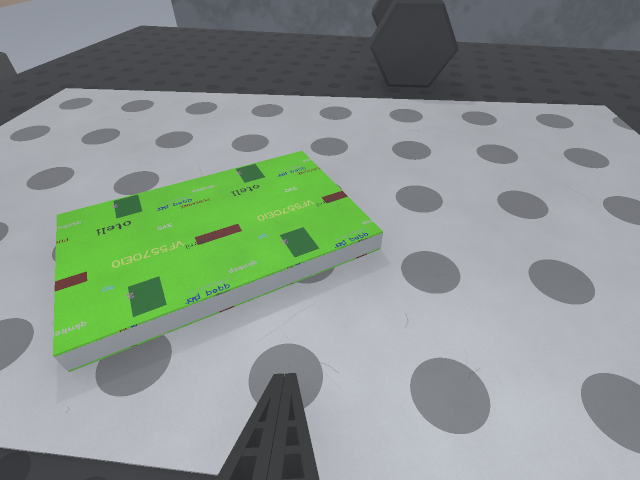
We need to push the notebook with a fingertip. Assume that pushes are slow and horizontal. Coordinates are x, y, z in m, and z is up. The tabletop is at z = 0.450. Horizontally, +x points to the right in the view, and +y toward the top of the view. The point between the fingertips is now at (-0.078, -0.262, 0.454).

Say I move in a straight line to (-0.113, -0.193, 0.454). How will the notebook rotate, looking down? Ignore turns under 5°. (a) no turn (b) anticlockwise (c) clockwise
a
